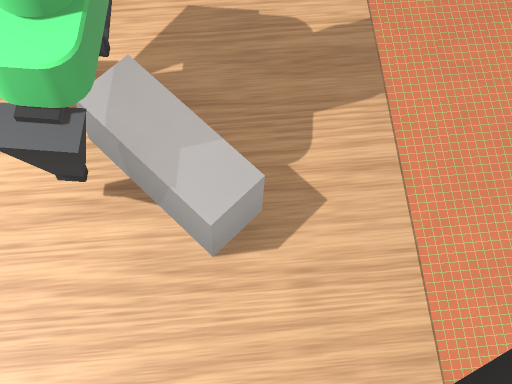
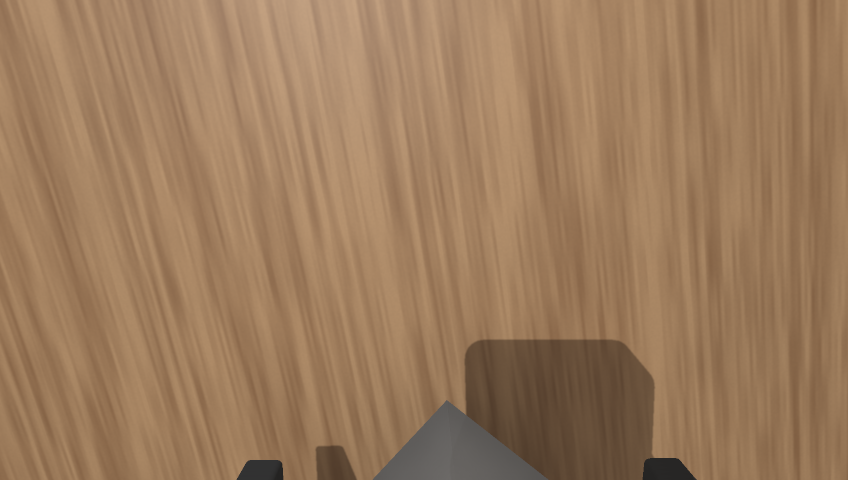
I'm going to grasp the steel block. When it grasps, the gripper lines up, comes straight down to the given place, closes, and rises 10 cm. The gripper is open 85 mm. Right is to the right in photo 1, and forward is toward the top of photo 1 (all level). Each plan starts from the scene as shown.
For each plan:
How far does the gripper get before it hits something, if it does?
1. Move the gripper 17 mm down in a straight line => All the way
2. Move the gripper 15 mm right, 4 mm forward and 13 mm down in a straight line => All the way
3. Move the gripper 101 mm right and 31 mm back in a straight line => About 51 mm
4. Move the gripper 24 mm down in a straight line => All the way
